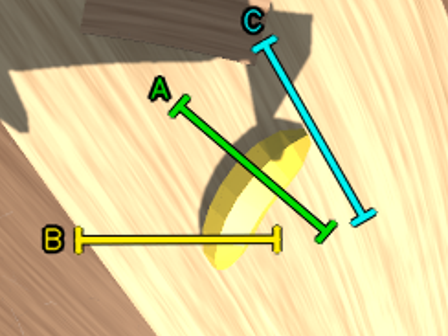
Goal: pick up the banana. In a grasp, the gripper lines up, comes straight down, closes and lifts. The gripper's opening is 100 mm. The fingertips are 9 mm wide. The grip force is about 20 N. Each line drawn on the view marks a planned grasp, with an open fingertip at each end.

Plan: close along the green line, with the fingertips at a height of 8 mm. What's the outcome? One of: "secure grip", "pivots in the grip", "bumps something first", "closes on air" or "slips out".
secure grip
